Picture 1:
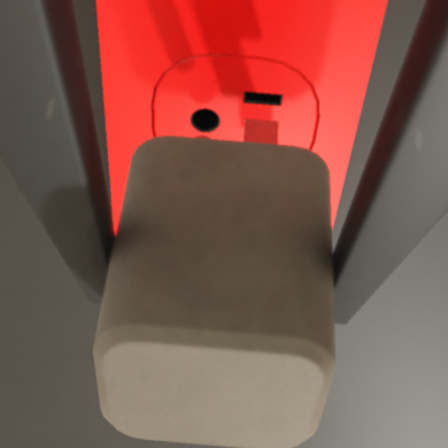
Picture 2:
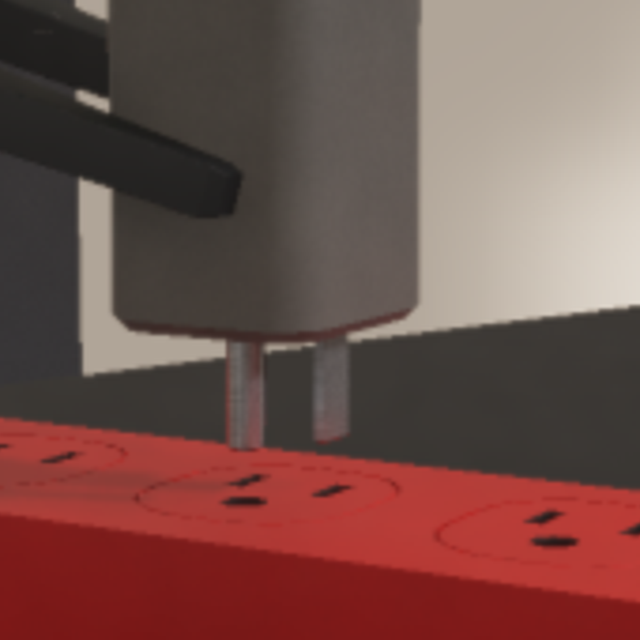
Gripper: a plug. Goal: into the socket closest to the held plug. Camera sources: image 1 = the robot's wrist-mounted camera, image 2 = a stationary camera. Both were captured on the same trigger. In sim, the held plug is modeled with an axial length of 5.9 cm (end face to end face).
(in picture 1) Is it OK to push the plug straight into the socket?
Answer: Yes. It's lined up and straight, so push it straight in.
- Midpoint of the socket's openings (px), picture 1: [234, 123]
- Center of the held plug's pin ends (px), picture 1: [232, 145]
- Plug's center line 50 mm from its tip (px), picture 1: [214, 353]
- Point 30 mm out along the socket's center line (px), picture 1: [225, 230]
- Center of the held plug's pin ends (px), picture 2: [269, 441]
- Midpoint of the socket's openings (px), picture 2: [268, 493]
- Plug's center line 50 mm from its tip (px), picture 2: [267, 51]
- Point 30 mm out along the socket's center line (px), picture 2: [267, 263]
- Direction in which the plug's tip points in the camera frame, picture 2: [-0.01, 0.99, 0.15]
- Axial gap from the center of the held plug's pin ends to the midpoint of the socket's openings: 7 mm
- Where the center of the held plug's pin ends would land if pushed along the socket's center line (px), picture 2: [269, 493]
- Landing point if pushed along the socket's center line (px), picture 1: [234, 123]
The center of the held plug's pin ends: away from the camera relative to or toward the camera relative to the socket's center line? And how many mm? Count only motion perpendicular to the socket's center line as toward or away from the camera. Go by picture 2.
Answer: 0 mm
